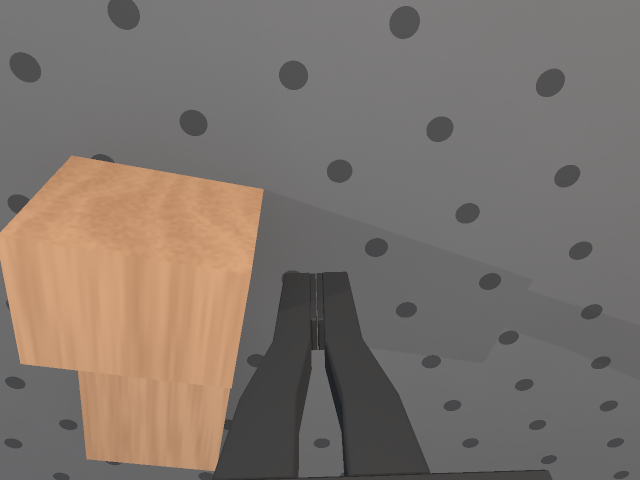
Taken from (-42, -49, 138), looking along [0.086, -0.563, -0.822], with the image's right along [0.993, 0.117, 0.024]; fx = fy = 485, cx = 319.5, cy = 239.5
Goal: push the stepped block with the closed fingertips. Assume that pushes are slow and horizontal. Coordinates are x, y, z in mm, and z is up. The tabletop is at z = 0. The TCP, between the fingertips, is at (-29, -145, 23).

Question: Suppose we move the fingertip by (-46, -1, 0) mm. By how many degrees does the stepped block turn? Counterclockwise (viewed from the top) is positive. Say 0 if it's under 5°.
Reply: 20

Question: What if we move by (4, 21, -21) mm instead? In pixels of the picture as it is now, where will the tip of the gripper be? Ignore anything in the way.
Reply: (335, 195)

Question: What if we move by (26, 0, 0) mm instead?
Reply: (398, 294)

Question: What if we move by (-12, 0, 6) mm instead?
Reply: (275, 297)
